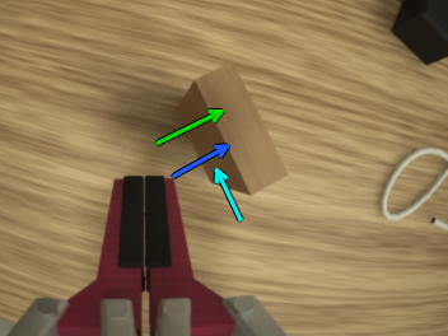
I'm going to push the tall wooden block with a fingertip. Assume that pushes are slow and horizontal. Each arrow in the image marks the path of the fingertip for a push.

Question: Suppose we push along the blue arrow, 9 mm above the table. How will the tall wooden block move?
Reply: It slides, and turns counterclockwise by about 50° (seen from above).
